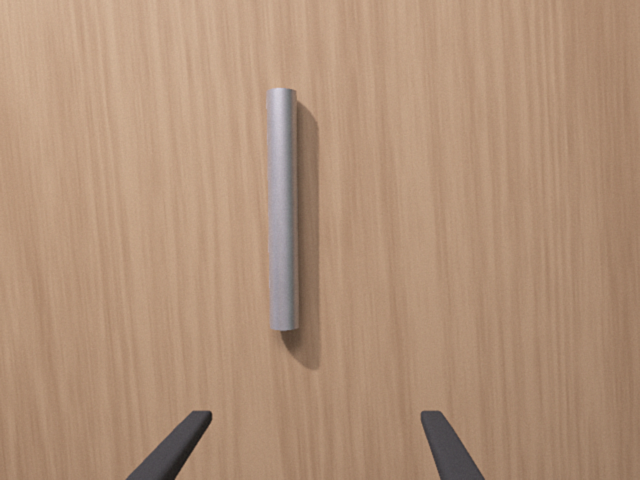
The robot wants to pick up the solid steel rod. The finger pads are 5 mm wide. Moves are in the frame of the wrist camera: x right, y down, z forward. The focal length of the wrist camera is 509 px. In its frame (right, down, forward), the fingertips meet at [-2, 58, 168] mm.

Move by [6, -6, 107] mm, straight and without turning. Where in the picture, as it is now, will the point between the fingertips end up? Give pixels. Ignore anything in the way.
[328, 336]

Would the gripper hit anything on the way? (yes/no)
no
